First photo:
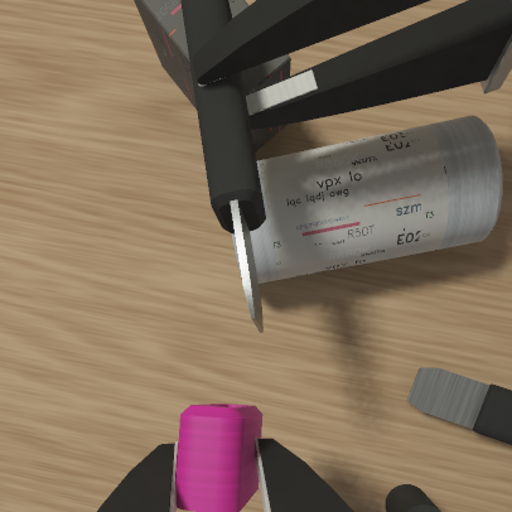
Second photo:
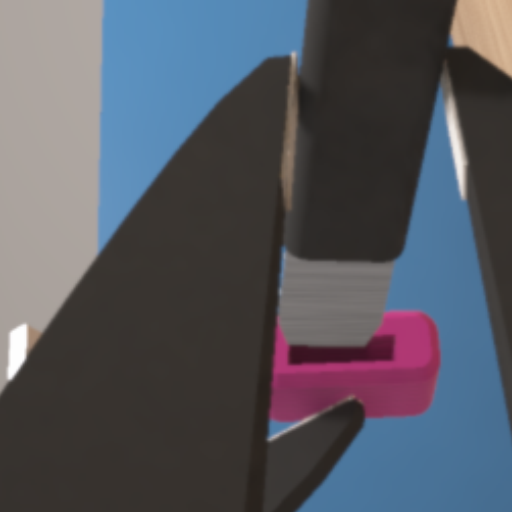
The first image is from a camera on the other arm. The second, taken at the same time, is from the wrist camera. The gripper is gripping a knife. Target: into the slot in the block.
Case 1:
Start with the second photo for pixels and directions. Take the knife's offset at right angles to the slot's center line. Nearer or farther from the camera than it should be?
nearer
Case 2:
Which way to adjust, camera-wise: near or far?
Far.
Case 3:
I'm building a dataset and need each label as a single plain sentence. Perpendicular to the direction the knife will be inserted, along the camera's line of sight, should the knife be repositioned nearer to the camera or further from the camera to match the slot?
It should be repositioned further from the camera.
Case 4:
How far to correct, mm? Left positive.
-4 mm
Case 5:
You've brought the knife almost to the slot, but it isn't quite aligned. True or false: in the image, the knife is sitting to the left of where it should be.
True
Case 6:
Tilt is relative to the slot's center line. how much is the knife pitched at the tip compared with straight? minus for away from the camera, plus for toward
+13°
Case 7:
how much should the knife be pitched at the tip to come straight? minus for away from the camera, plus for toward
-13°
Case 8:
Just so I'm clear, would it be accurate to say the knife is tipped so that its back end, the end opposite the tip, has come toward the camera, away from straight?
No
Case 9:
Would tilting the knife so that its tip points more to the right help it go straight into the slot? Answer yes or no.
yes
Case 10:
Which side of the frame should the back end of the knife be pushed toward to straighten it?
Left
